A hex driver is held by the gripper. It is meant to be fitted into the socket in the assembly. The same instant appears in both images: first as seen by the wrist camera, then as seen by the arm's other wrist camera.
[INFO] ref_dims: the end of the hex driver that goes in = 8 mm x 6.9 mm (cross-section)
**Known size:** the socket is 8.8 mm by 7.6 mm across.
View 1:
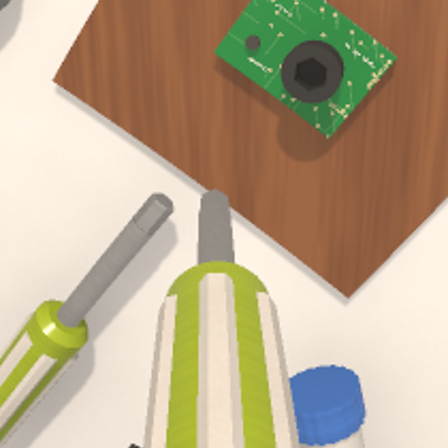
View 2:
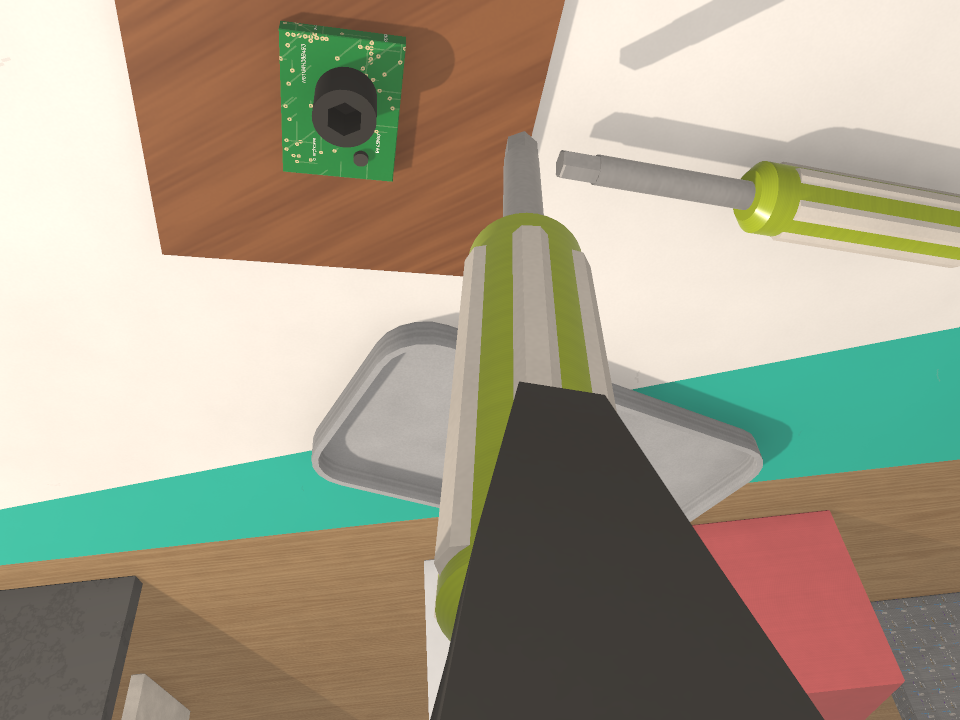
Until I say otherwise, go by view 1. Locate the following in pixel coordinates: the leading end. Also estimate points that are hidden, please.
x=214, y=202

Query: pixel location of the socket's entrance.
x=310, y=74

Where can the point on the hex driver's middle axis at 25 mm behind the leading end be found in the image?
x=215, y=239

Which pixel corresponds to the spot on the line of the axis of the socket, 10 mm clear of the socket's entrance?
x=306, y=81

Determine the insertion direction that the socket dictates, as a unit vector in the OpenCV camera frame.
[0.28, -0.57, 0.77]

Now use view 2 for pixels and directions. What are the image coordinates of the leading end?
x=520, y=146

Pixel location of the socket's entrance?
x=344, y=119

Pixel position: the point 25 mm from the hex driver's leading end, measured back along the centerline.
x=522, y=188

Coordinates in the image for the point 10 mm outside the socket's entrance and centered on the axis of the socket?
x=342, y=143

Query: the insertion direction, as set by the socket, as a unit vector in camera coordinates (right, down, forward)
[-0.08, -0.75, 0.66]

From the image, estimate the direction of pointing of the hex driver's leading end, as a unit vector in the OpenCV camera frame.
[0.03, -0.59, 0.81]

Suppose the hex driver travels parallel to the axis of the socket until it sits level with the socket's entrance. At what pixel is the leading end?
x=518, y=135

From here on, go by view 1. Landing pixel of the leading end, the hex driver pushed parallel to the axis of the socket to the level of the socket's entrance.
x=218, y=196

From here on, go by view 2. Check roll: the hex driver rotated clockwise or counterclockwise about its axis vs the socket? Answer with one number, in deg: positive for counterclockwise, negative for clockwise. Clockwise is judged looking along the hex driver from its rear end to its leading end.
0

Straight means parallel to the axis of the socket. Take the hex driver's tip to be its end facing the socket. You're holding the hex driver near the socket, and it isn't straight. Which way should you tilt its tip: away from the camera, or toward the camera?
toward

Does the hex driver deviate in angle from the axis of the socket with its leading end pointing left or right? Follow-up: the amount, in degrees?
6° right

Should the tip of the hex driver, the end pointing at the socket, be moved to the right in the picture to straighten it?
No

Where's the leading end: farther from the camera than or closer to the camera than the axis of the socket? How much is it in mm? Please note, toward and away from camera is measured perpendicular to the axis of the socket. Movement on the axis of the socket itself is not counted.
7.0 mm farther

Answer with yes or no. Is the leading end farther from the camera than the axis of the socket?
yes

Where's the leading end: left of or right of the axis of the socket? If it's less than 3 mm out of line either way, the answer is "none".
right

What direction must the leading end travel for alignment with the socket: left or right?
left
